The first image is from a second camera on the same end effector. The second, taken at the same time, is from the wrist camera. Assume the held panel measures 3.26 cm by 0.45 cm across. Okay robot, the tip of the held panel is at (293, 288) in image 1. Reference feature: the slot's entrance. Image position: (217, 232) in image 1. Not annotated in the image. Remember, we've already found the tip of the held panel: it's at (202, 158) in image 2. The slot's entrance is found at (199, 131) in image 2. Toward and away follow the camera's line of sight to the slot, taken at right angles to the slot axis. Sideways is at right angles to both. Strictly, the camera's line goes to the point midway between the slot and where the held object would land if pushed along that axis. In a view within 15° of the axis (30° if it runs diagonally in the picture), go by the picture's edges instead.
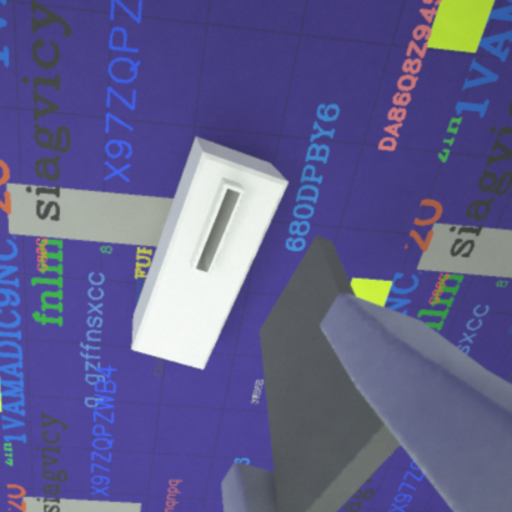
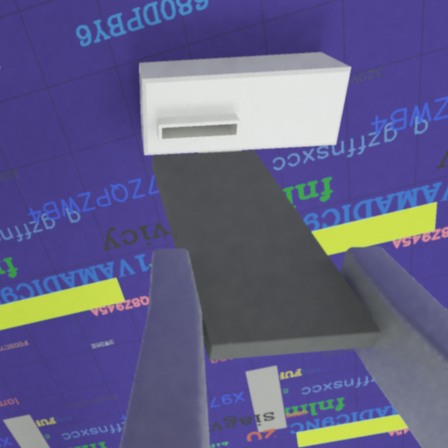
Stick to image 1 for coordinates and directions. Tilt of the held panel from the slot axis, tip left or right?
right
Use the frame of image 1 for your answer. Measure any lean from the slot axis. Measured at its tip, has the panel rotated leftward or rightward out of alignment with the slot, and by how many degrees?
Rightward, 8°
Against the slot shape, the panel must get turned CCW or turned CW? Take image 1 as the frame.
CCW
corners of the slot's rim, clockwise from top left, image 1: (227, 188), (240, 192), (207, 272), (195, 268)
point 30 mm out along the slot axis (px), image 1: (227, 261)
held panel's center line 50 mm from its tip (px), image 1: (319, 398)
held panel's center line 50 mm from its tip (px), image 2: (253, 261)
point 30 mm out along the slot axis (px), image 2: (210, 157)
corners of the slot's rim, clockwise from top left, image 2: (161, 127), (237, 123), (236, 135), (161, 139)
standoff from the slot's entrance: 60.7 mm
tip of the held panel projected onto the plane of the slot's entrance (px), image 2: (180, 104)
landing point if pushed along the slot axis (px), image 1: (255, 222)
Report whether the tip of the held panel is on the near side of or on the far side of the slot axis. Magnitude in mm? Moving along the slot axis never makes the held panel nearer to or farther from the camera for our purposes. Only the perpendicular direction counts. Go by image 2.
near side, 14.8 mm
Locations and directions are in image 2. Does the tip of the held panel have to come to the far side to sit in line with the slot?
yes
